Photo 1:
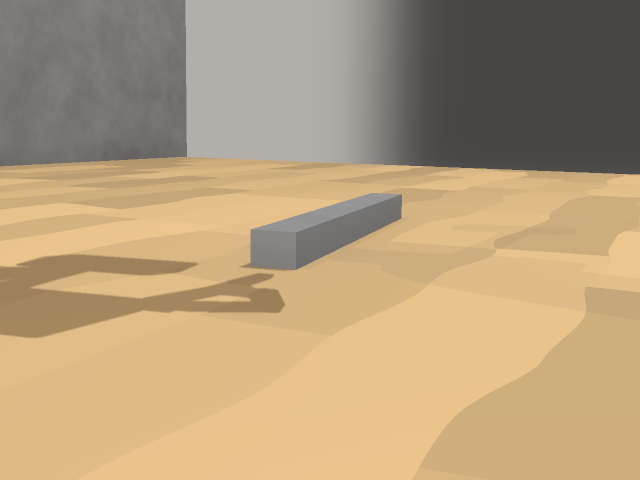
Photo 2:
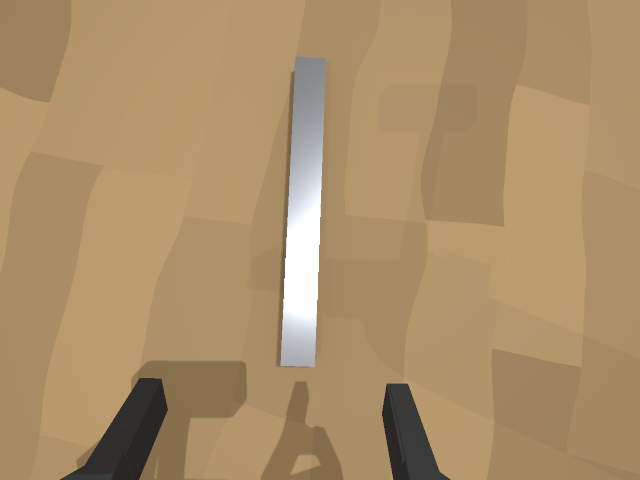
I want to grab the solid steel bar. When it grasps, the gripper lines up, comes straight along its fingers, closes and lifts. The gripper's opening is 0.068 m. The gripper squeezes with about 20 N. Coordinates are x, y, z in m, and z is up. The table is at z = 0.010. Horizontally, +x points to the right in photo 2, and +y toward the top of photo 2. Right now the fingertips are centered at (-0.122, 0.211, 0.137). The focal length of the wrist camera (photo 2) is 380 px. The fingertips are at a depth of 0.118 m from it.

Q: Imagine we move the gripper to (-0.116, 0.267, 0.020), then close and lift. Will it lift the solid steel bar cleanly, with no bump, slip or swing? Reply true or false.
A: true
